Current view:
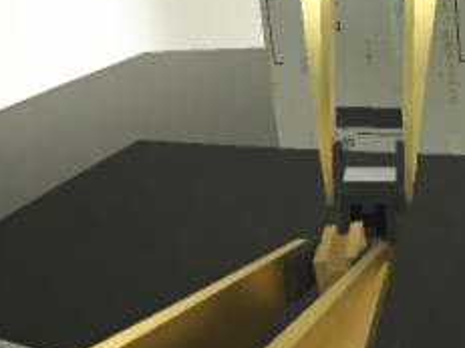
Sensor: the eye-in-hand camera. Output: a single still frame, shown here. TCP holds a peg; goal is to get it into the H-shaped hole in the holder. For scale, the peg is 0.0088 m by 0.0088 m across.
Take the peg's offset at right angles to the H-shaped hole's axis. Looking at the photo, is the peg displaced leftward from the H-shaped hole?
Yes
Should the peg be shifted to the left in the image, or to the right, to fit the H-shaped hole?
It should be shifted to the right.
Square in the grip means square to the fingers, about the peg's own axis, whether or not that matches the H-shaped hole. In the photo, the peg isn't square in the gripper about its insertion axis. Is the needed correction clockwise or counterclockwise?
Clockwise
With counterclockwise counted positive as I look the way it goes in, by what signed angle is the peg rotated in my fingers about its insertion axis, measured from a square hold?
7°
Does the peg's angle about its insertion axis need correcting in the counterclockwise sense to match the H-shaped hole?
No.
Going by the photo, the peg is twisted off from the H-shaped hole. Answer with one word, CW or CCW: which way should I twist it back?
CW
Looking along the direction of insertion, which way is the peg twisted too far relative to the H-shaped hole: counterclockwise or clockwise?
counterclockwise
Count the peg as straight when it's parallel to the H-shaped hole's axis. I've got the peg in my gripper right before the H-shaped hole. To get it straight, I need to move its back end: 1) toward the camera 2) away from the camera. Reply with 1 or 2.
2
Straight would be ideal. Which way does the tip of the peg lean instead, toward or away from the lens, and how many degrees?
Away from the lens, 6°
